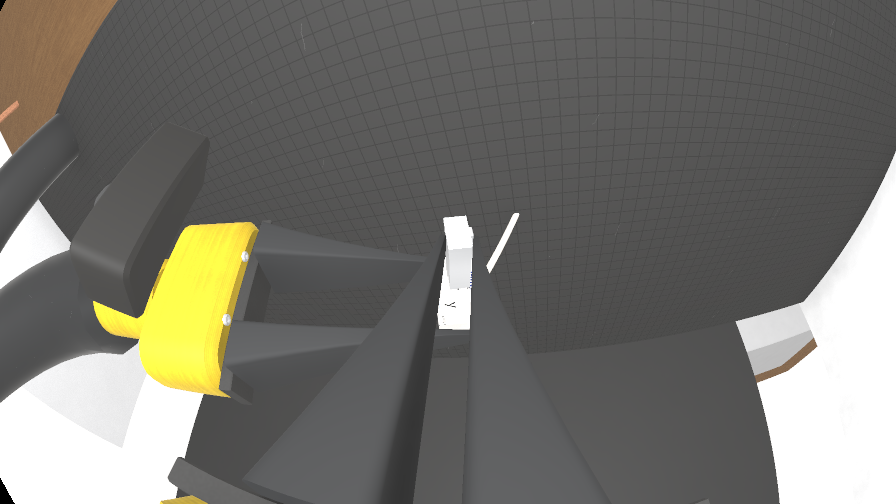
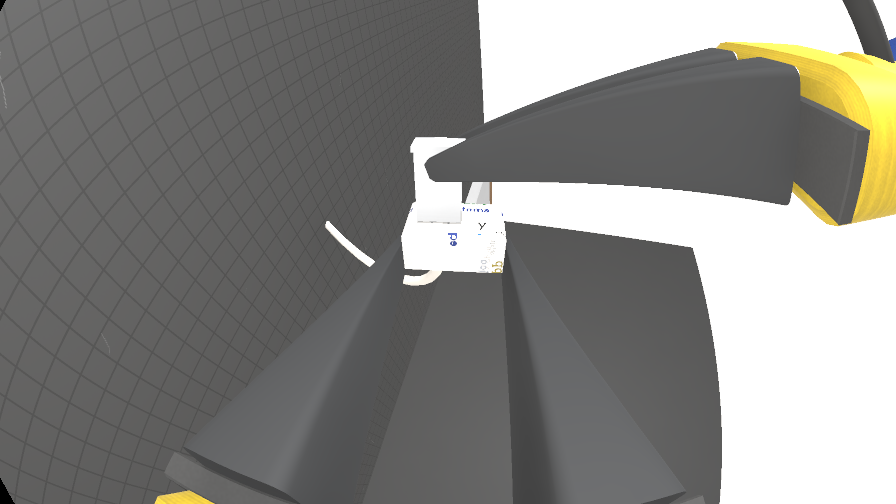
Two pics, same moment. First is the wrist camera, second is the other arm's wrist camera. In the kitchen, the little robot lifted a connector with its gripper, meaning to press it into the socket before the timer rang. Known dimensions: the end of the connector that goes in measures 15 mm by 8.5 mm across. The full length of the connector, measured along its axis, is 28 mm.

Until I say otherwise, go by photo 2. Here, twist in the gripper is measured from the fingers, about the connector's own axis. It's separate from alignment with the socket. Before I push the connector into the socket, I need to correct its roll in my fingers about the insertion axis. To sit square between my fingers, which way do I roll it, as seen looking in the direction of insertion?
Clockwise
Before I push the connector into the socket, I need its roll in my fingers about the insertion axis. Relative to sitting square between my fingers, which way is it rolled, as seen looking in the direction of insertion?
Counterclockwise
